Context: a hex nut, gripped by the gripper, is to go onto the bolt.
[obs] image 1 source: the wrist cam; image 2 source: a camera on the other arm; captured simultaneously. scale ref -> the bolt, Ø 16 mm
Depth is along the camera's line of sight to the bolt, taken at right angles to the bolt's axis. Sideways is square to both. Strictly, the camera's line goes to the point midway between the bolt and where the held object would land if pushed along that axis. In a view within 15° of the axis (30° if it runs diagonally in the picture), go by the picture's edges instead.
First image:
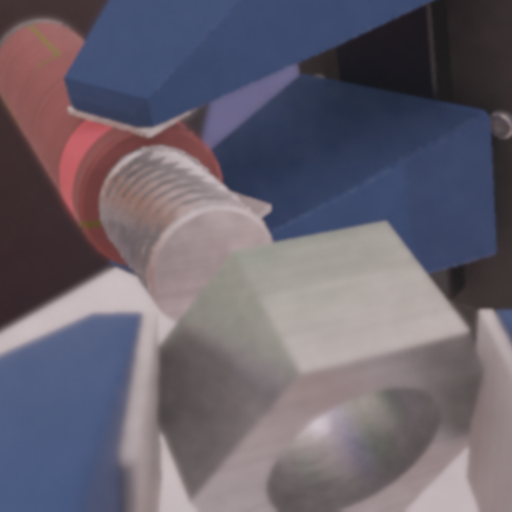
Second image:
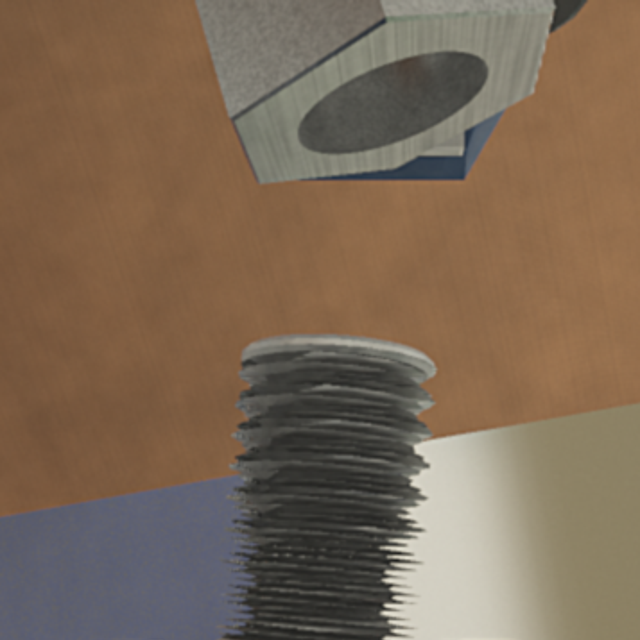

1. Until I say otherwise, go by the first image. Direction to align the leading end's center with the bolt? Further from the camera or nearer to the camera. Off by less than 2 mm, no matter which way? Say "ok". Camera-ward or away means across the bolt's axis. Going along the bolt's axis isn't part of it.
further
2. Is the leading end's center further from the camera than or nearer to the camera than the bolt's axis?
nearer
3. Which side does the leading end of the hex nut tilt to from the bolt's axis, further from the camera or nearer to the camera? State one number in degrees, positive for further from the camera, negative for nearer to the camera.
-18.0
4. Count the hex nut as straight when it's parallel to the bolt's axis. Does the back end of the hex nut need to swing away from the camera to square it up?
No
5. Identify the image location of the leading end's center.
(287, 335)
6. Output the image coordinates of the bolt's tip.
(214, 269)
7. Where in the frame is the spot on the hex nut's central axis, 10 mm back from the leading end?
(336, 420)
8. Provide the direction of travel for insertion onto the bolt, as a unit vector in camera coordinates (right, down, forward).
[-0.36, -0.27, 0.90]
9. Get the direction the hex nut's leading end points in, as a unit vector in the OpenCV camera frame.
[-0.37, -0.58, 0.73]
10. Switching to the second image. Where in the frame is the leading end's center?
(391, 106)
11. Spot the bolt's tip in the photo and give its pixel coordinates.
(337, 356)
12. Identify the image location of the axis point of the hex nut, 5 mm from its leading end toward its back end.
(374, 53)
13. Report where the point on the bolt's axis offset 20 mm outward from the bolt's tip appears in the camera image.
(355, 122)
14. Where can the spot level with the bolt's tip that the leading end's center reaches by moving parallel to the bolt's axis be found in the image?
(373, 359)
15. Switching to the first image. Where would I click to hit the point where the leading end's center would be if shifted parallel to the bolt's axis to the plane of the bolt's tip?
(209, 247)
